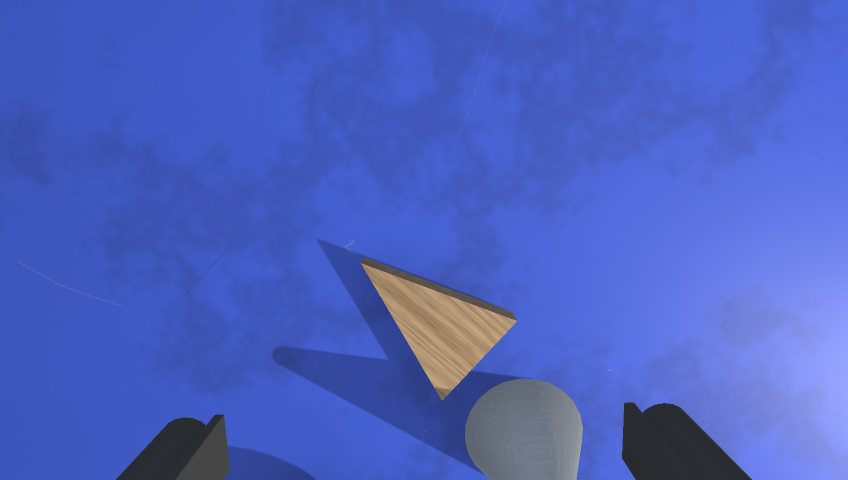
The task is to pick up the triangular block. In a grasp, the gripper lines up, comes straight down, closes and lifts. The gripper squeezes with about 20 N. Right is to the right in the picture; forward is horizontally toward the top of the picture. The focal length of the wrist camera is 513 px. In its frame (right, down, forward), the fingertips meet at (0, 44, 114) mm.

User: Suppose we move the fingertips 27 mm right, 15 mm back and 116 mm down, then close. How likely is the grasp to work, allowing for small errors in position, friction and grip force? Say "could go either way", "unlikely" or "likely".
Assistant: likely
